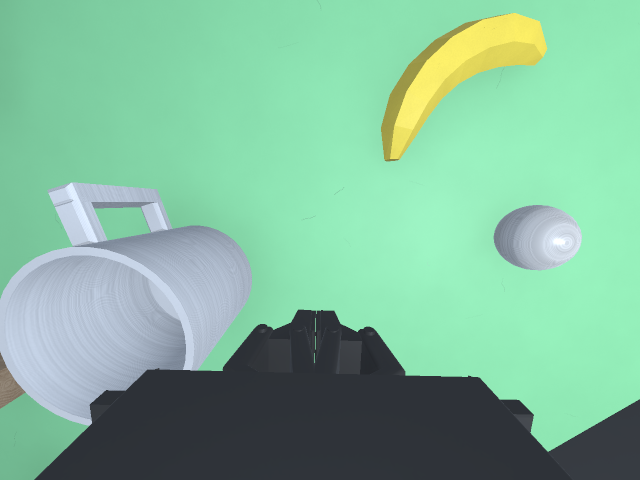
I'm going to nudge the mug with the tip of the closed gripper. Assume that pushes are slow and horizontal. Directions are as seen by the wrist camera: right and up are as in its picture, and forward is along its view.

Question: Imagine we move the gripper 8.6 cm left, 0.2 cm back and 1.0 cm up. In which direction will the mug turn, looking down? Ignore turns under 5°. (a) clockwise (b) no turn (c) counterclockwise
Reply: b

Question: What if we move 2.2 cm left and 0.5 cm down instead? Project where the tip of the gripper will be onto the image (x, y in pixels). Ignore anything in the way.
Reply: (272, 336)

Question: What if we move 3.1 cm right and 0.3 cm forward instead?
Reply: (373, 325)

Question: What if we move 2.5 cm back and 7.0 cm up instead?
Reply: (314, 182)

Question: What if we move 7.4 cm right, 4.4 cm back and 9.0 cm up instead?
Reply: (534, 109)

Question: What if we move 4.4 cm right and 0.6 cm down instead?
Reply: (400, 338)

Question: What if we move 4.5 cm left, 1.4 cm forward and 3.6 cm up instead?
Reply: (238, 256)

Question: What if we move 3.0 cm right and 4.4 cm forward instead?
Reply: (359, 305)
